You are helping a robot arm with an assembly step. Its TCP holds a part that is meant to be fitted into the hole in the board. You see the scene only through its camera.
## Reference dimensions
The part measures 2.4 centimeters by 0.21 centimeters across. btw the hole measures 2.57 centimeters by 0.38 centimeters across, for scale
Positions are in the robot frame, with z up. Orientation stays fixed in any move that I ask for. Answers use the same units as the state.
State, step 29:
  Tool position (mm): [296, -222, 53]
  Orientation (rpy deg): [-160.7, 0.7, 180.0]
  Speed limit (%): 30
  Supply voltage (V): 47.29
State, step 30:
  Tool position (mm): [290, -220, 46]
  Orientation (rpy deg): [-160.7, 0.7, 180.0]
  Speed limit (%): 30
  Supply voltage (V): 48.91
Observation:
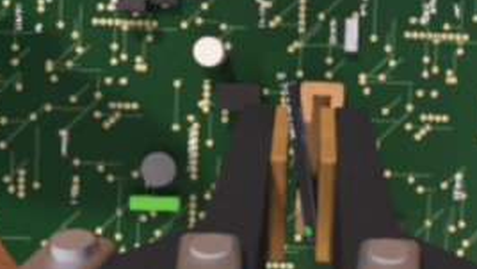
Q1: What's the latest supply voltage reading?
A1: 48.91 V
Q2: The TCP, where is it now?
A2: [290, -220, 46]
